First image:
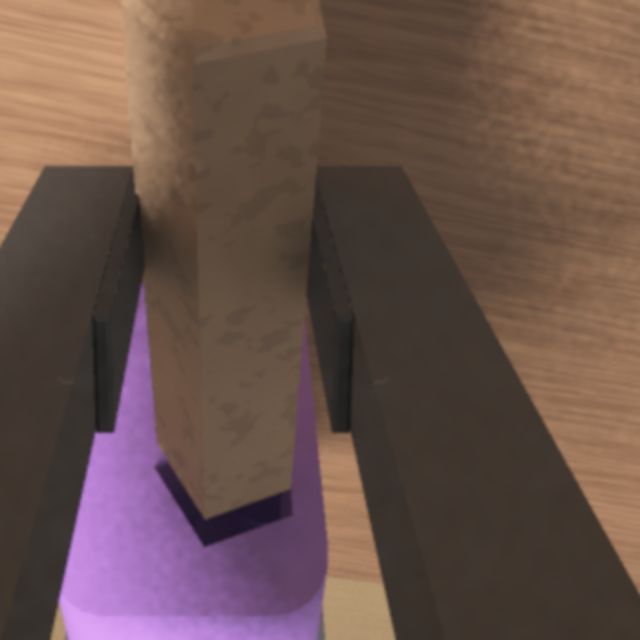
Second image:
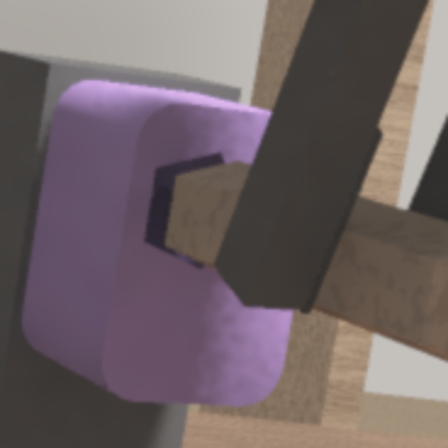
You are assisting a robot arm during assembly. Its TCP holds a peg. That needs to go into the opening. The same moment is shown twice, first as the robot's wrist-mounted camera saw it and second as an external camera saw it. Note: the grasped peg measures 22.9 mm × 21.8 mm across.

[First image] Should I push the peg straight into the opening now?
Yes. It's lined up and straight, so push it straight in.
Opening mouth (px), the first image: (228, 466)
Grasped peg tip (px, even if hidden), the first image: (229, 446)
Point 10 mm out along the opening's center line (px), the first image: (229, 433)
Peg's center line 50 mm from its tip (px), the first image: (229, 238)
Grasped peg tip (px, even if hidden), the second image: (209, 214)
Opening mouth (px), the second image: (194, 209)
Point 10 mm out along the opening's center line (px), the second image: (218, 217)
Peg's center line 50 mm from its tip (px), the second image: (348, 262)
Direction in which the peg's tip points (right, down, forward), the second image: [-0.45, -0.21, 0.87]
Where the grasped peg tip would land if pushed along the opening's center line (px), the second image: (194, 208)
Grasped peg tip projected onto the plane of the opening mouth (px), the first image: (228, 467)
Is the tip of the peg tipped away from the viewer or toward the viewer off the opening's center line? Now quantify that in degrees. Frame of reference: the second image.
0°
